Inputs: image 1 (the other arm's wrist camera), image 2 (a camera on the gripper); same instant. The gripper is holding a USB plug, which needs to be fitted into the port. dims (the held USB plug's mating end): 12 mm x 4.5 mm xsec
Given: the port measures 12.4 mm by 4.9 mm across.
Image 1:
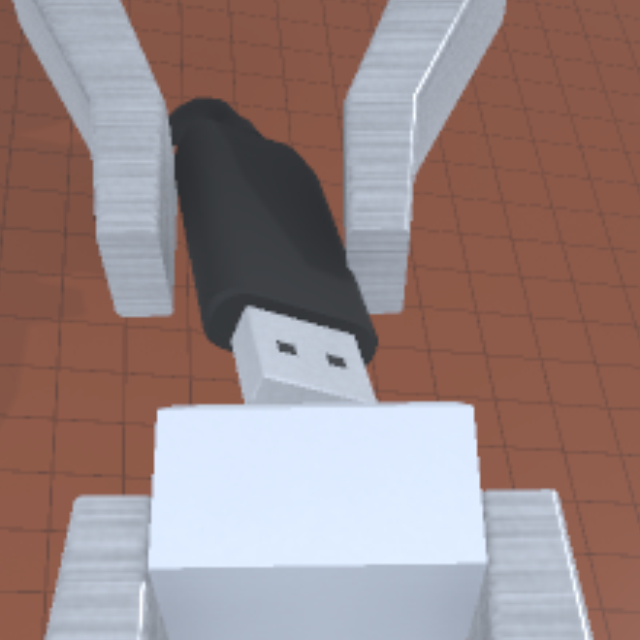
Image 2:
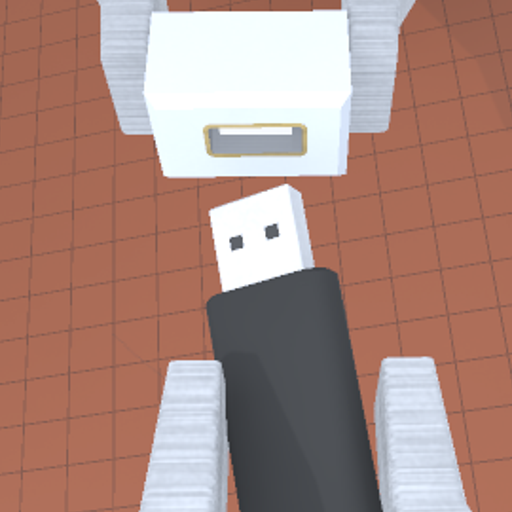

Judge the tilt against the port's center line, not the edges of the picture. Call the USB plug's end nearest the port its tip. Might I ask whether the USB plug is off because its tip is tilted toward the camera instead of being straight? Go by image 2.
Yes
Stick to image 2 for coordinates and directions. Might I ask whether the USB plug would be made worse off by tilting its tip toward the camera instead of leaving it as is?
Yes
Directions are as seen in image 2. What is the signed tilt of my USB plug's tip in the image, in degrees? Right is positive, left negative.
-10°
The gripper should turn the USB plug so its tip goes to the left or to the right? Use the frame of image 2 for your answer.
So the tip goes to the right.
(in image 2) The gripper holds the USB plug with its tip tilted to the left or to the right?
The tip is tilted to the left.
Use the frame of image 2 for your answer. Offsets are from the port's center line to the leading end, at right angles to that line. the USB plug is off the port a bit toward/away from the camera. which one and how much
away, 4 mm
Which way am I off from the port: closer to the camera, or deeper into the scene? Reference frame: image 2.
Deeper into the scene.
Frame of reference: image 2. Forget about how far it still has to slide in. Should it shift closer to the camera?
Yes
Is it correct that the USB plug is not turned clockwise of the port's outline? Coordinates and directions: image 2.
Yes
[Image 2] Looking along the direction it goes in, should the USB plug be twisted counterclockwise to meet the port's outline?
No.
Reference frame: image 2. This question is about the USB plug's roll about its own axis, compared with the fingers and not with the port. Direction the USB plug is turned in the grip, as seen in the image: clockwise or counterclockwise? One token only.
counterclockwise
